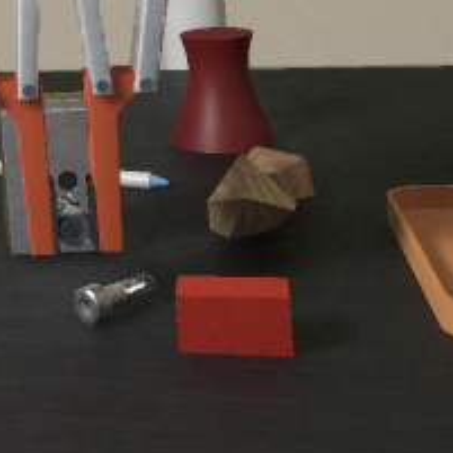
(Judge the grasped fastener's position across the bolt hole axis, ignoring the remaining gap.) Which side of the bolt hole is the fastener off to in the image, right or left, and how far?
Left, 1.7 mm
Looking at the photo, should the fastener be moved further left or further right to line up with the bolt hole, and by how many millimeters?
Further right, 1.7 mm
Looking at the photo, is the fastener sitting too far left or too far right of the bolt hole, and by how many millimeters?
Too far left, 1.7 mm
